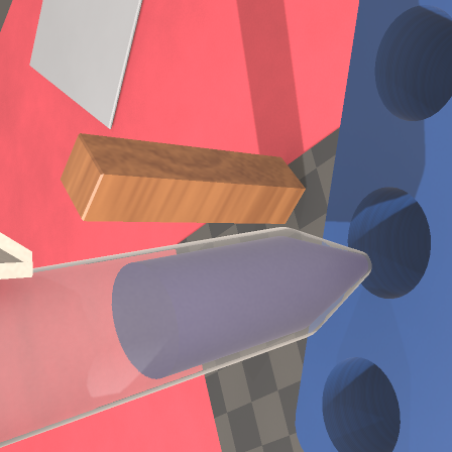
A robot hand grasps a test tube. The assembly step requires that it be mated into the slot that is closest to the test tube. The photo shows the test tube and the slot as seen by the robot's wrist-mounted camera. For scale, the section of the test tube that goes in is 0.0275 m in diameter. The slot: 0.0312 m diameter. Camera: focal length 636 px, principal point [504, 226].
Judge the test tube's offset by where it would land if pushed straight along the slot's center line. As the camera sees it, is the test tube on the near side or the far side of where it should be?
the far side
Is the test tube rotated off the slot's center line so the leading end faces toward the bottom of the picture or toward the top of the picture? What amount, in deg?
Up, 8 degrees
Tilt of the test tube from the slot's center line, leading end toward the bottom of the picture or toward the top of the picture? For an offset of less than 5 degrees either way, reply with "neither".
Up
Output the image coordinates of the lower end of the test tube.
[362, 264]
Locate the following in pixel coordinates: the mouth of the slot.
[387, 242]
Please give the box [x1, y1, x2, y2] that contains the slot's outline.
[347, 187, 430, 298]
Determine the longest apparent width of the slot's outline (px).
111 px
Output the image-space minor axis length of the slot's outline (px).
82 px
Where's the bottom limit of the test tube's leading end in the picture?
[364, 276]
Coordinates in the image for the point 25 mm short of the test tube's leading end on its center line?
[288, 283]
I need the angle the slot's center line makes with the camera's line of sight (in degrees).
43 degrees
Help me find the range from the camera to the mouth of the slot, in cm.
18.0 cm
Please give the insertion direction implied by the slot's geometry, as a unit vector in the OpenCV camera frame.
[0.54, 0.01, 0.84]
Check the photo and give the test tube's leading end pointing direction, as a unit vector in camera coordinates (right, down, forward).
[0.53, -0.14, 0.84]
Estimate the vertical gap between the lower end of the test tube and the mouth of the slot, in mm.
5.5 mm
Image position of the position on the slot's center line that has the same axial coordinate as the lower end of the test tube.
[373, 243]
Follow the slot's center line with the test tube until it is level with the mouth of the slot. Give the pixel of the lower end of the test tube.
[376, 263]
